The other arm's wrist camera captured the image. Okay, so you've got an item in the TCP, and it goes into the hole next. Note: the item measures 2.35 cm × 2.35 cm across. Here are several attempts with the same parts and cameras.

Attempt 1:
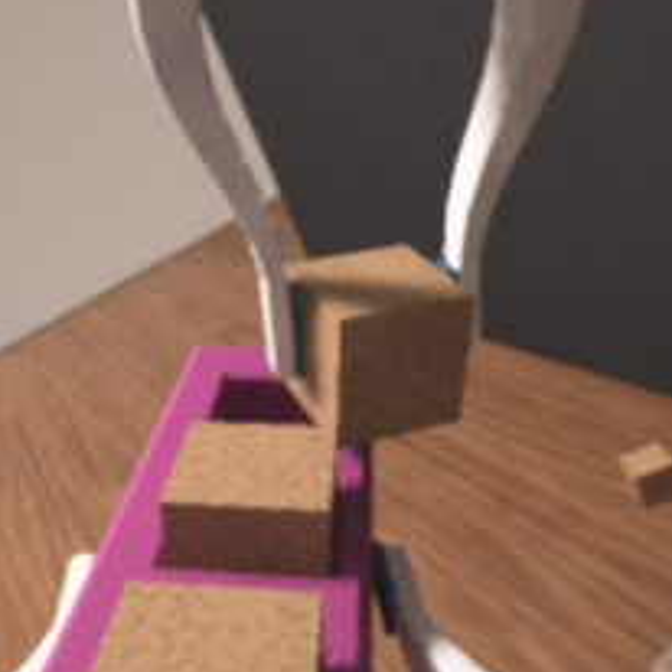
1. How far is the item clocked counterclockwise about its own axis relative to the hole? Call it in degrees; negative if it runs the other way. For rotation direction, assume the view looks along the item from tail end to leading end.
26
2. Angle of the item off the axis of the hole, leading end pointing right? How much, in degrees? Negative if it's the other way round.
0
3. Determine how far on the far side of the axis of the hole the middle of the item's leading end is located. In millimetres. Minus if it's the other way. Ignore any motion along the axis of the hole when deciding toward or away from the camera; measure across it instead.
-9.5
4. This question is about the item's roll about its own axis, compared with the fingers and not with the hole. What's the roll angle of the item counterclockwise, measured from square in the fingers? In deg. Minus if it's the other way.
11
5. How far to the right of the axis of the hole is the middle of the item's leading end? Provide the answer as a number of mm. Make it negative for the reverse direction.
16.5
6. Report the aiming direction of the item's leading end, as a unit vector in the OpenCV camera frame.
[0.03, 0.85, 0.52]

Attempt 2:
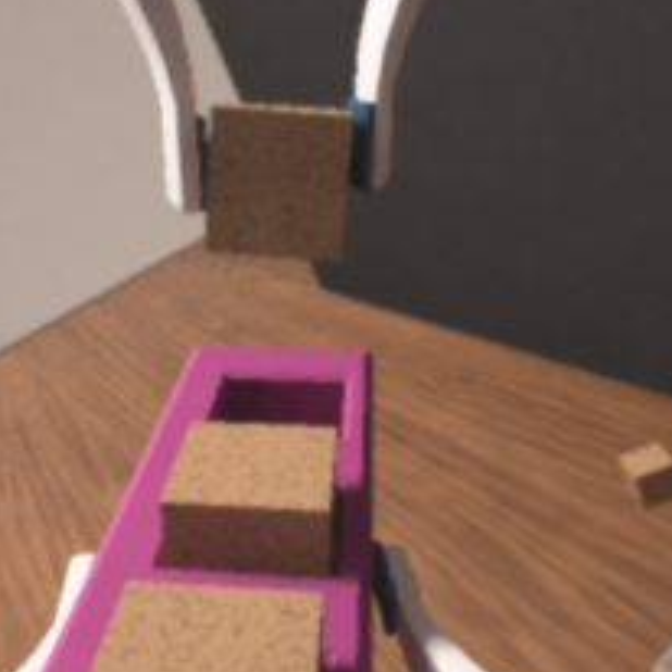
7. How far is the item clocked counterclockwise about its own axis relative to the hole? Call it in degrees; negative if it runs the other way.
2
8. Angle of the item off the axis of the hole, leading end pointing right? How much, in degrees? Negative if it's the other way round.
-5
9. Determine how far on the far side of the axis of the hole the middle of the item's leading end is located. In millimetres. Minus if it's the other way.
5.7
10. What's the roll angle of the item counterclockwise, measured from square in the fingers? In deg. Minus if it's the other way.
-29
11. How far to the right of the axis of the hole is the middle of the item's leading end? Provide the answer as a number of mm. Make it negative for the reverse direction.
-0.7
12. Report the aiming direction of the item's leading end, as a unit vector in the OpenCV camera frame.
[-0.06, 0.93, 0.35]

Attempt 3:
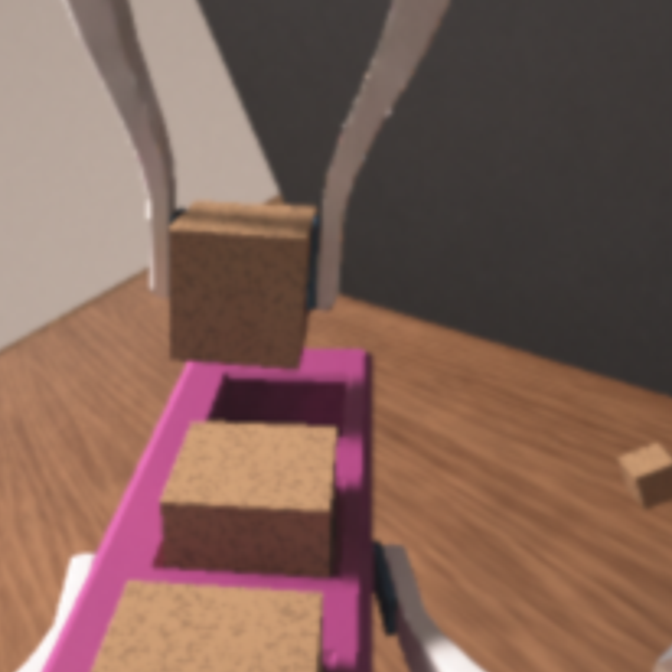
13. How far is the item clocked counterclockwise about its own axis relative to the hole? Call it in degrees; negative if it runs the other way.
0
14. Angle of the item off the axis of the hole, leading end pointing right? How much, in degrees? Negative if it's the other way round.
-3
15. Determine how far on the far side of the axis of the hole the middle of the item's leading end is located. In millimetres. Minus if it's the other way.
1.8
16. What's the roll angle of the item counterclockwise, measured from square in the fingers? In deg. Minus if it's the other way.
0
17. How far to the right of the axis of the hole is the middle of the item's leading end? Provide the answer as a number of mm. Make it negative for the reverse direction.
-7.3
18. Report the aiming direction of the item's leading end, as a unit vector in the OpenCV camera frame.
[-0.04, 0.91, 0.42]

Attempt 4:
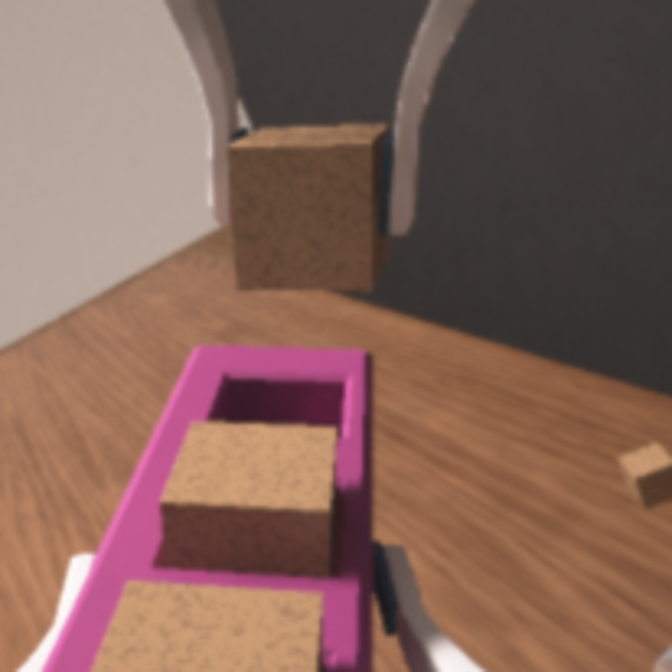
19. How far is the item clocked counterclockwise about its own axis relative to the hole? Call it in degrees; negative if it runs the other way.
-7
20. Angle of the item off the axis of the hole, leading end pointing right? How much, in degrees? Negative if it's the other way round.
2
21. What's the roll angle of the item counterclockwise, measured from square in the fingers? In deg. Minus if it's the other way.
0
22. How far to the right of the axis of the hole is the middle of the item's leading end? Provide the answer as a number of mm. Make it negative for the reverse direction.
6.4
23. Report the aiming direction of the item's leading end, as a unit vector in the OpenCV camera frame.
[0.06, 0.92, 0.40]

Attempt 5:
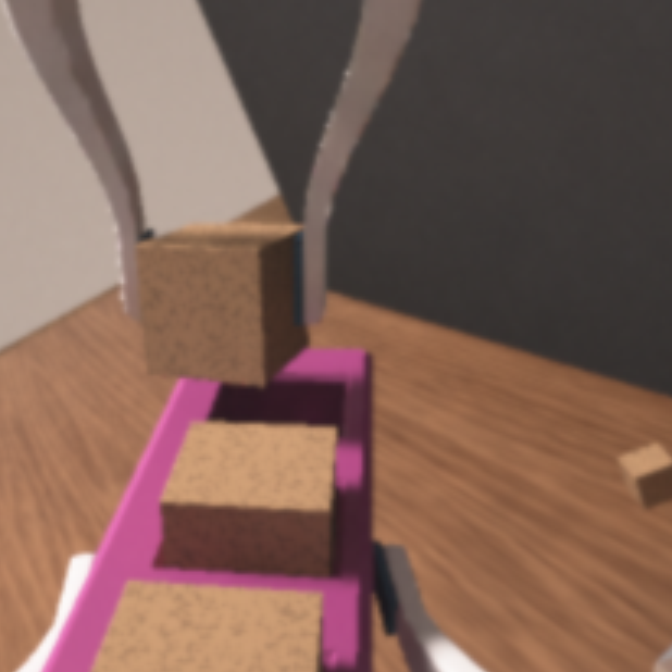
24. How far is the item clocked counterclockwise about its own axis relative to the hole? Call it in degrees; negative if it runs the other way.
-16
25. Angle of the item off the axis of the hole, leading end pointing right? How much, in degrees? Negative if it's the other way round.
1
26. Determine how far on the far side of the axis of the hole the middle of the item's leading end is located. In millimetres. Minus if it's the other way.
0.7
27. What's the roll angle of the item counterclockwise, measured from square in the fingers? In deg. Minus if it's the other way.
-16
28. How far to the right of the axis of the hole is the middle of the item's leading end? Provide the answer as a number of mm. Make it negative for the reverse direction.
-9.6
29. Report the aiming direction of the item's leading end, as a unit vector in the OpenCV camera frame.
[0.05, 0.93, 0.36]

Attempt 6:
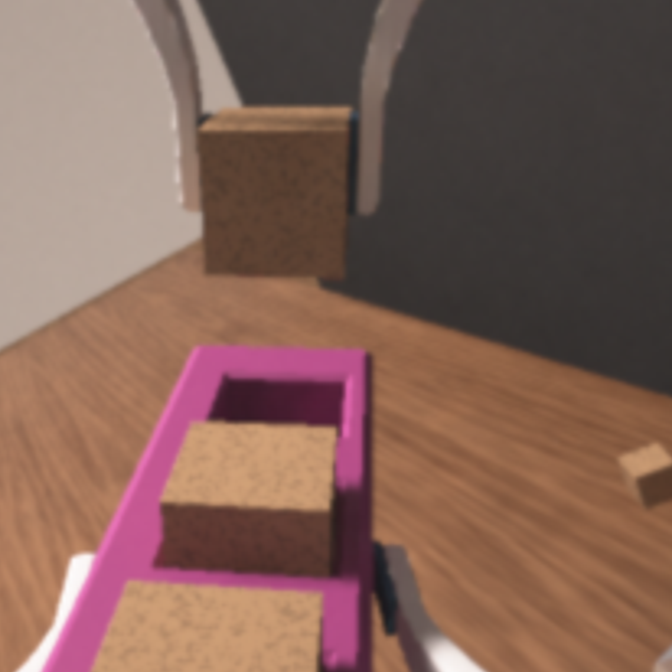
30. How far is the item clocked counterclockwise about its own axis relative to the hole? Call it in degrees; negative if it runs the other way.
0
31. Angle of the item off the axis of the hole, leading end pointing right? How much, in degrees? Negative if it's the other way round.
0
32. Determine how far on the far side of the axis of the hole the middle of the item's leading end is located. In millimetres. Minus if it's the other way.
0.0
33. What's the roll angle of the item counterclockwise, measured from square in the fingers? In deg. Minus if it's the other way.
0
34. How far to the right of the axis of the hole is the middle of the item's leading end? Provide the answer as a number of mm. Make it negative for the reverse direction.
0.0
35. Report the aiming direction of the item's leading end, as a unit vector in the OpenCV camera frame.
[0.02, 0.90, 0.45]

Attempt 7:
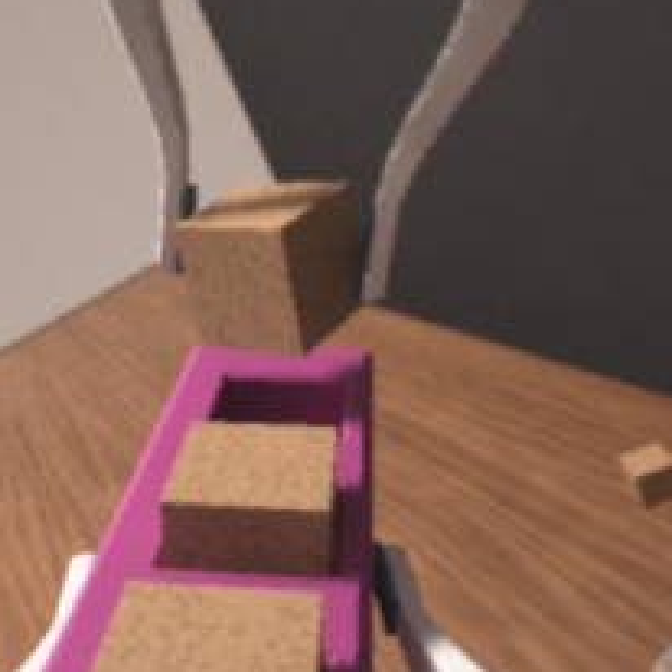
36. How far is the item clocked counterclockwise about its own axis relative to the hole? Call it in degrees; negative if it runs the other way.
-28
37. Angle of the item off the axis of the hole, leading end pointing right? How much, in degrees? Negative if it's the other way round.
10
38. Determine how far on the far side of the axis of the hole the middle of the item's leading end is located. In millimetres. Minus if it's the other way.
5.6
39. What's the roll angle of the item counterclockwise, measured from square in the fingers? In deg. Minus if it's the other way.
-28
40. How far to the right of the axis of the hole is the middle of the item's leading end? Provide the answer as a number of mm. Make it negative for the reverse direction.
0.9
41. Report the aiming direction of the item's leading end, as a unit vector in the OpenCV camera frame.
[0.20, 0.86, 0.47]

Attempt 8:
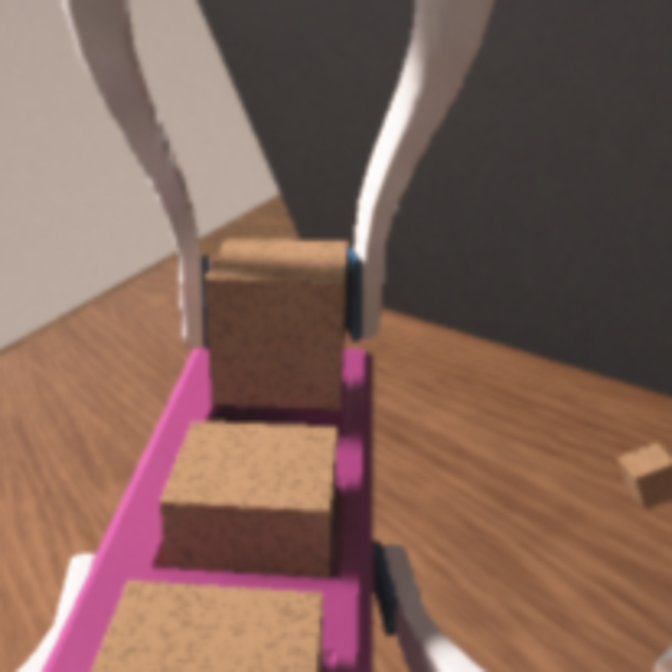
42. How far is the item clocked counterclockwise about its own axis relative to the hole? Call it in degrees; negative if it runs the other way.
0
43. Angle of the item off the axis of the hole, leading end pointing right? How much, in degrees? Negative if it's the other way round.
0
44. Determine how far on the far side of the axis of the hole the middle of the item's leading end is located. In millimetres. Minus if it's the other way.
-0.3
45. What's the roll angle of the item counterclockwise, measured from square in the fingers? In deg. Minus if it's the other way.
-13
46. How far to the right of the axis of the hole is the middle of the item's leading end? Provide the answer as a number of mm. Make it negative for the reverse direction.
0.0
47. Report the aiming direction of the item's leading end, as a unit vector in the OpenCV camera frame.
[0.02, 0.89, 0.45]
